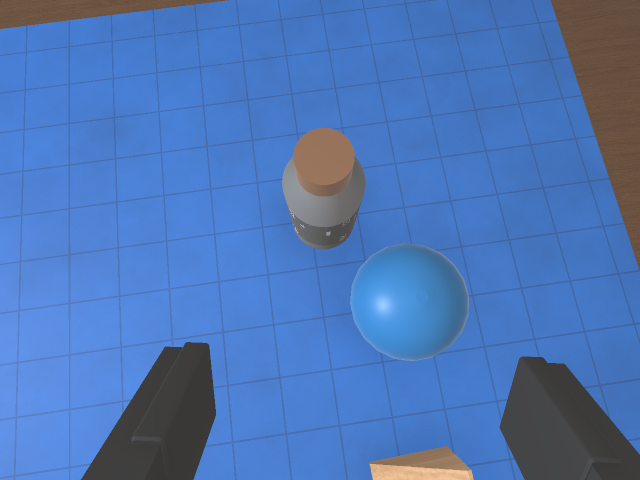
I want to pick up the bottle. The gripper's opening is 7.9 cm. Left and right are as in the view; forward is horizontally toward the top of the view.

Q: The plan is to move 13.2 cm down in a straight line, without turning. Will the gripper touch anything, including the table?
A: Yes
